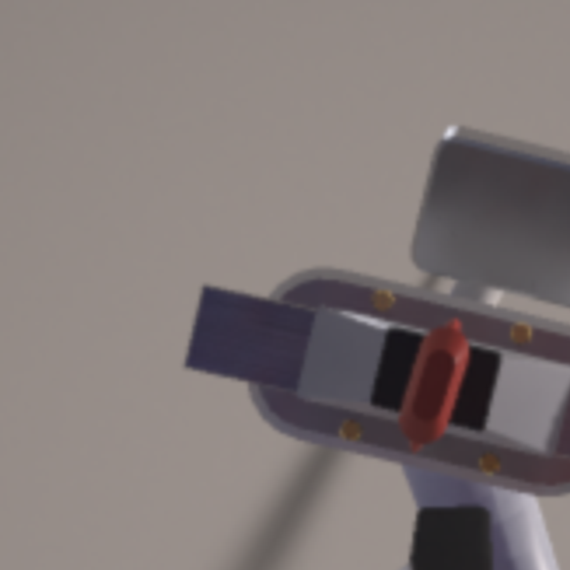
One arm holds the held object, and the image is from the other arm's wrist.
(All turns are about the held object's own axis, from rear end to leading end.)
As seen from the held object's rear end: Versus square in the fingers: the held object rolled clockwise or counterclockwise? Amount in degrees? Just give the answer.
4° counterclockwise
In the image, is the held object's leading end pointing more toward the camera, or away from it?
toward
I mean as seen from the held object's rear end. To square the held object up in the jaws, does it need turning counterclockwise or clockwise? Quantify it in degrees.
4° clockwise
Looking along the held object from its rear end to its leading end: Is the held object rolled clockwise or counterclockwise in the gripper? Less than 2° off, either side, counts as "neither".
counterclockwise
